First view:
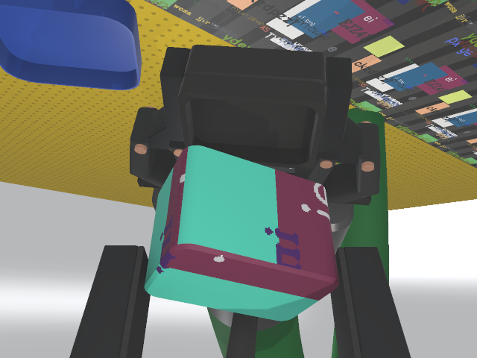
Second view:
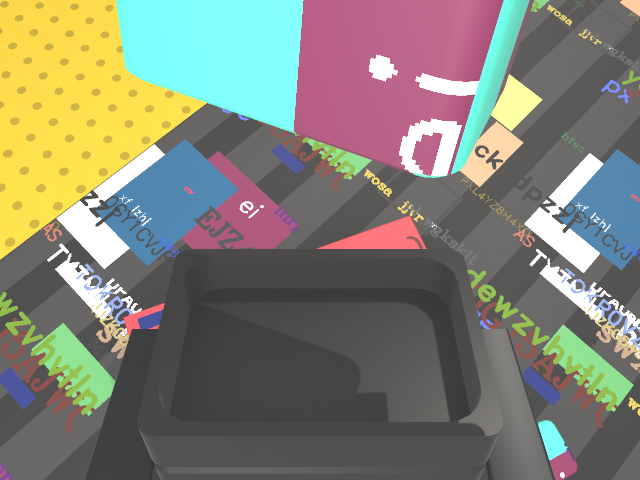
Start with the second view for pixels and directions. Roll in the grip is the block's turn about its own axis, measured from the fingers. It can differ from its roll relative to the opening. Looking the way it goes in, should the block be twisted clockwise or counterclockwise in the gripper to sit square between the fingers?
It should be twisted counterclockwise in the gripper.
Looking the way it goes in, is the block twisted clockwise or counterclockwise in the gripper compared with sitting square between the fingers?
It's twisted clockwise in the gripper.
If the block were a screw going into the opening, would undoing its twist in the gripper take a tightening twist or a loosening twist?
It would take a loosening twist of 25.4 degrees.
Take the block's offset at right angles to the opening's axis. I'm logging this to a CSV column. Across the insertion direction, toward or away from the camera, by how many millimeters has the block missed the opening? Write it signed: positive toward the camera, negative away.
-11.0
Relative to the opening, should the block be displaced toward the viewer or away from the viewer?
Toward the viewer
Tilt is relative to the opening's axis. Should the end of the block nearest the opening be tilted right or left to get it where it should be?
right
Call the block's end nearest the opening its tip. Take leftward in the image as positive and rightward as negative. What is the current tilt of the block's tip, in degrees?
5.5°
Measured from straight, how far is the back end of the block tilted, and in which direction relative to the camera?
1.6°, away from the camera
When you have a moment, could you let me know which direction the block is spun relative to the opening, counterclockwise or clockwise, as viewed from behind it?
Clockwise
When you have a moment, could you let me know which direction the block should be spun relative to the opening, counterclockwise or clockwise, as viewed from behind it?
Counterclockwise
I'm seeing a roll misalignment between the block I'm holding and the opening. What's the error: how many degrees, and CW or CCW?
25.4° CW
